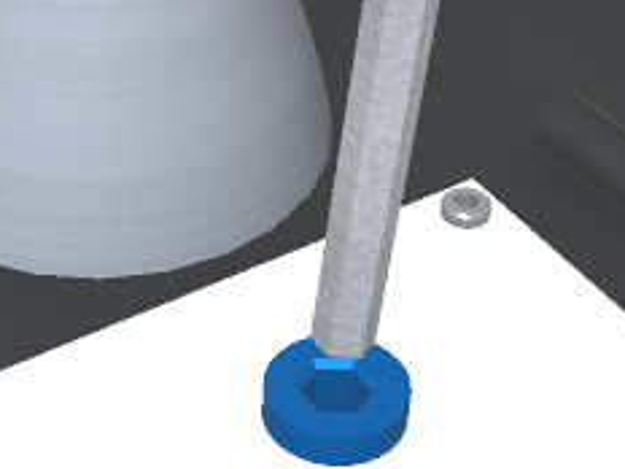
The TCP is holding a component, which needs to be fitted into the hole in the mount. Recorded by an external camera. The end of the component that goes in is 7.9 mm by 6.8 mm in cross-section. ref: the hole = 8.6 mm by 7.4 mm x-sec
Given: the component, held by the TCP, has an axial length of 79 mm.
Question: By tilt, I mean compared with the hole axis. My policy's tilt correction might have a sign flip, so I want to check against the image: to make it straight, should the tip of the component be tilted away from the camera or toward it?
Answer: The tip should be tilted away from the camera.
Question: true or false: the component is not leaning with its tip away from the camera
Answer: true
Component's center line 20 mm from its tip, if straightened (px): (354, 213)
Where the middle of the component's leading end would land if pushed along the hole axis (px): (338, 384)
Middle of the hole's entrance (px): (337, 385)
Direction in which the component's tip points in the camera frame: [-0.06, 0.75, 0.66]
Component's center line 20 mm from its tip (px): (365, 205)
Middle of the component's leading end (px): (342, 341)
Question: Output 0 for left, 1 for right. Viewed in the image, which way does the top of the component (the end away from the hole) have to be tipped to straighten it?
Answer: 0
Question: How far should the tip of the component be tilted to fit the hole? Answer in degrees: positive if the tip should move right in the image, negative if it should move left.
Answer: +3.6°
